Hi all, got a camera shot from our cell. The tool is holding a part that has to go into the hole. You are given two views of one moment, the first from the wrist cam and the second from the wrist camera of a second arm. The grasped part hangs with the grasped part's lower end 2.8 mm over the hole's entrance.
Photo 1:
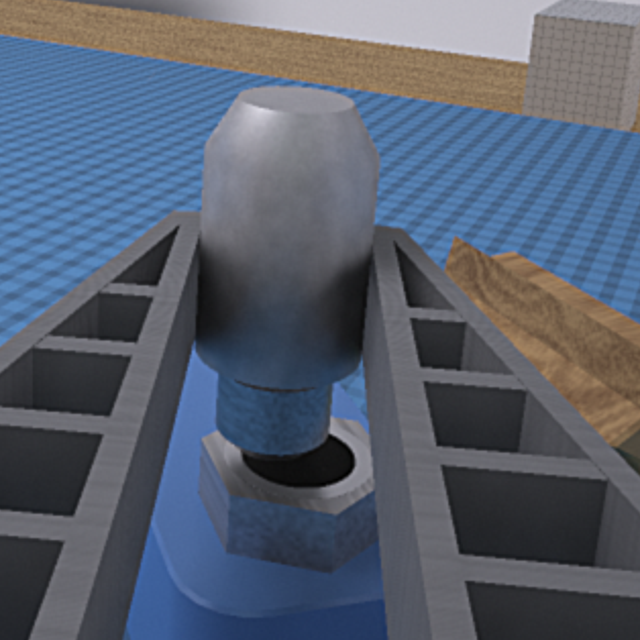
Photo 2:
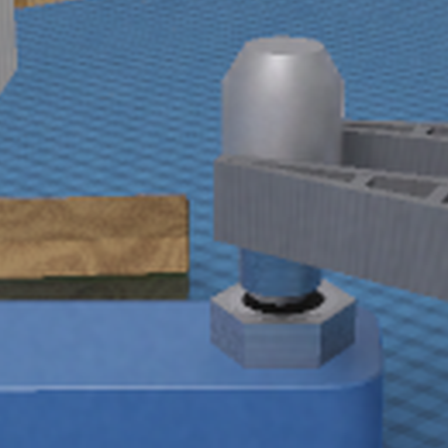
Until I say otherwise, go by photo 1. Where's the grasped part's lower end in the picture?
[271, 438]

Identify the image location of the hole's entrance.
[298, 455]

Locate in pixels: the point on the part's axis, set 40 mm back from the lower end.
[291, 166]

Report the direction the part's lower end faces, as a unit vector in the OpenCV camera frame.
[-0.05, 0.96, 0.27]

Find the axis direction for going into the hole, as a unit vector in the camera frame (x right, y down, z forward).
[-0.05, 0.96, 0.27]

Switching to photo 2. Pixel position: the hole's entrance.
[283, 299]

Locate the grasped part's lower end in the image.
[280, 293]

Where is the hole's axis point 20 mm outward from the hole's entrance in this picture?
[285, 201]

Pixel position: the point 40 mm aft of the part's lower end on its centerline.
[283, 92]

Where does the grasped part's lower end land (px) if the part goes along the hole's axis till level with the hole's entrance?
[280, 306]

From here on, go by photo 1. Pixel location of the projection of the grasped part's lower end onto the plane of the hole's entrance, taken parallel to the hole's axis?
[269, 456]
